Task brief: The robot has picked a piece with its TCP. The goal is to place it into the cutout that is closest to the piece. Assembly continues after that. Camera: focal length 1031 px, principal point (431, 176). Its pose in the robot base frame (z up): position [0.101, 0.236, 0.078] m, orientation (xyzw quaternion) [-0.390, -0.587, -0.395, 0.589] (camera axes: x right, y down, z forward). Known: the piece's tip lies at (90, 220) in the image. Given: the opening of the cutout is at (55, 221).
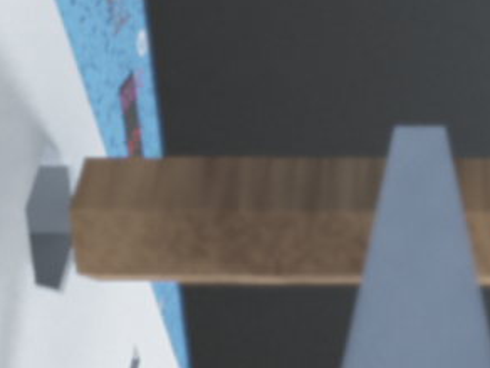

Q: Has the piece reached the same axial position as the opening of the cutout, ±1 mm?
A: no
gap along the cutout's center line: 3.1 mm
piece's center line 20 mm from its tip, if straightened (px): (317, 221)
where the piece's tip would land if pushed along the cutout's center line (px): (55, 220)

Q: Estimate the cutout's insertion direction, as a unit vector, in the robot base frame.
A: [0.00, 0.00, -1.00]

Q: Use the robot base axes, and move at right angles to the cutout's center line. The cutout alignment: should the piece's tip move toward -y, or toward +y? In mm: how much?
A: 0.1 mm -y

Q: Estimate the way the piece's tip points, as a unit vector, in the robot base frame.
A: [0.00, 0.00, -1.00]

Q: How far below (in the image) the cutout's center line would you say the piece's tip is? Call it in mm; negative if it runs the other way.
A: -0.1

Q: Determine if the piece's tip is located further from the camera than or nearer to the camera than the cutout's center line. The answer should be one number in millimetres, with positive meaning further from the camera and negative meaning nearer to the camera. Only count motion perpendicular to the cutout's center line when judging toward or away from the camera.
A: 0.1

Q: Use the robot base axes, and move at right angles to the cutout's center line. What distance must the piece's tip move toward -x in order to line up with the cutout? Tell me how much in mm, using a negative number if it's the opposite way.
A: -0.2
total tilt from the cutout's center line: 0°
